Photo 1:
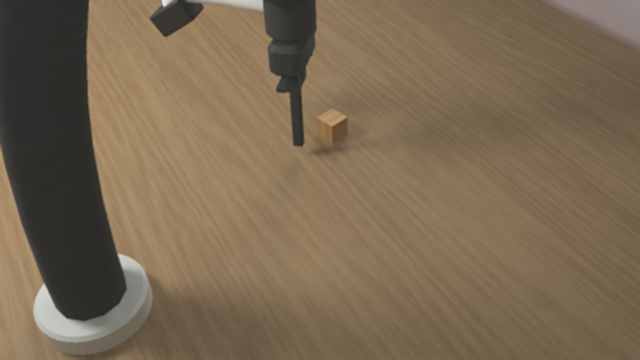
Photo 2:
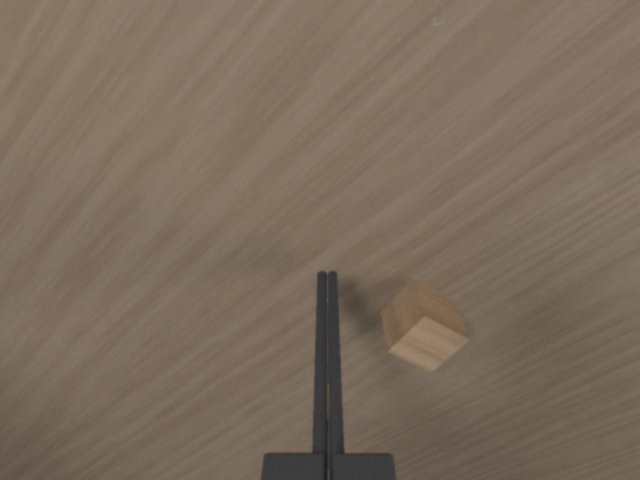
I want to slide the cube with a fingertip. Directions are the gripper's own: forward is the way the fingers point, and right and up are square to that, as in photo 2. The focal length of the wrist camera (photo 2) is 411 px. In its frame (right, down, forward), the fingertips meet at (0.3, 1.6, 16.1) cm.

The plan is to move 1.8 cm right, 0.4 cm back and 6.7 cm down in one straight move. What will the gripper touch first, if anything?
Nothing

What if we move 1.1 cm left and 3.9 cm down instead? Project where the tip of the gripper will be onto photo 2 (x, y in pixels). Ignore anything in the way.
(303, 350)

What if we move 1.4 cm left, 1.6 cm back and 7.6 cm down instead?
(297, 432)
